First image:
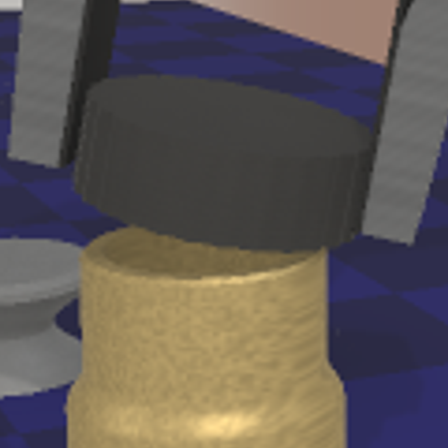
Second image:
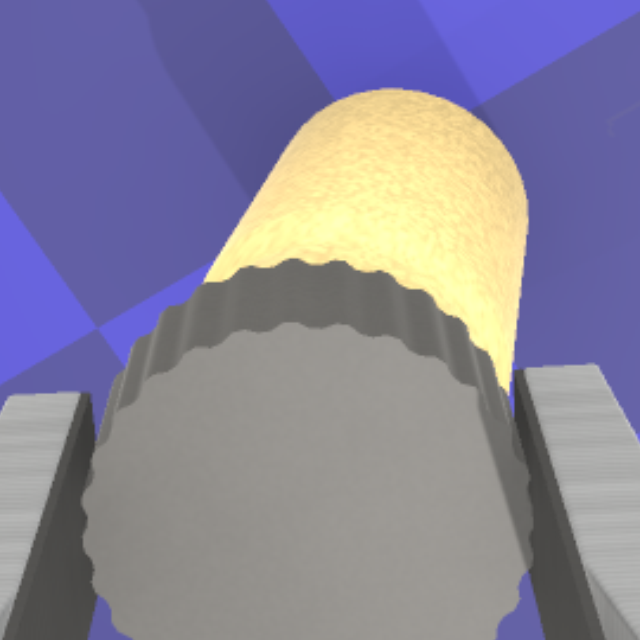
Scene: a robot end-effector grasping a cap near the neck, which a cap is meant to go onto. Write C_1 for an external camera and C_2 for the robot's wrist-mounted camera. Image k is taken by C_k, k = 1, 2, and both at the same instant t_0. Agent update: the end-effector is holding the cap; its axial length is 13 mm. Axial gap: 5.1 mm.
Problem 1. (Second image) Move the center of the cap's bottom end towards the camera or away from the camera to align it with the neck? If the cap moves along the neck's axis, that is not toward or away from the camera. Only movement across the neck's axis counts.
away
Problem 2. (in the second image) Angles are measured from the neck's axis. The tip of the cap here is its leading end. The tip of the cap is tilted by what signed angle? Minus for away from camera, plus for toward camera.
-3.6°
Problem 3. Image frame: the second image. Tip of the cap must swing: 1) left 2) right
2
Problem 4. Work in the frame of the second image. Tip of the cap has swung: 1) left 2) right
1
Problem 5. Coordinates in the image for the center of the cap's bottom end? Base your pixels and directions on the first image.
(217, 203)
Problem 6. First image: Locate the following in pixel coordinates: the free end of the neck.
(203, 246)
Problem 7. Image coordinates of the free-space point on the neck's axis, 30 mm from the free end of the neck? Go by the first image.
(199, 36)
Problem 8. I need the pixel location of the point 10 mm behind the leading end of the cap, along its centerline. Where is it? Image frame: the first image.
(229, 136)
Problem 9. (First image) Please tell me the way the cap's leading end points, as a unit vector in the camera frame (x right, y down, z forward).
[-0.19, 0.97, 0.15]
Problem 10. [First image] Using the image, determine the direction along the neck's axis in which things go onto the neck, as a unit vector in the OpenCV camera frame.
[0.01, 0.99, 0.13]
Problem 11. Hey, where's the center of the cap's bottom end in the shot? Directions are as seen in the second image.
(308, 449)
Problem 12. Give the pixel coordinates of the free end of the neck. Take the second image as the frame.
(310, 461)
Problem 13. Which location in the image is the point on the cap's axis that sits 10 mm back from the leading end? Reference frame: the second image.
(307, 508)
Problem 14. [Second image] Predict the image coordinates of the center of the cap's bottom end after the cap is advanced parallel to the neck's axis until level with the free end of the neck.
(317, 422)
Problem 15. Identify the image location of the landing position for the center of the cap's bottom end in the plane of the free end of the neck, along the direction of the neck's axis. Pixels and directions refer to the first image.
(217, 238)
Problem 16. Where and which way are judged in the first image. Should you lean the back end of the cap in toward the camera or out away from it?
away
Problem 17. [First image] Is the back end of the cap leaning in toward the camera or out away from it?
toward
